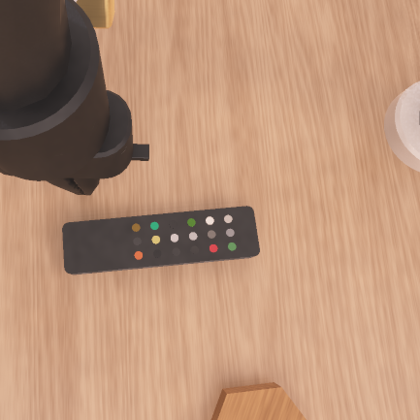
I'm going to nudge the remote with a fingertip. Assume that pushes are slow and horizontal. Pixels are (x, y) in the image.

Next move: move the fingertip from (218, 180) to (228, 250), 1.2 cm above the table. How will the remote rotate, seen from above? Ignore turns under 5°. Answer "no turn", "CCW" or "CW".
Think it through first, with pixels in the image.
In the image, it goes mostly down.
The center of mass is at (160, 240).
The push's line passes right of the center of mass.
Pushing down, right of the center of mass, turns it clockwise.
Answer: CW
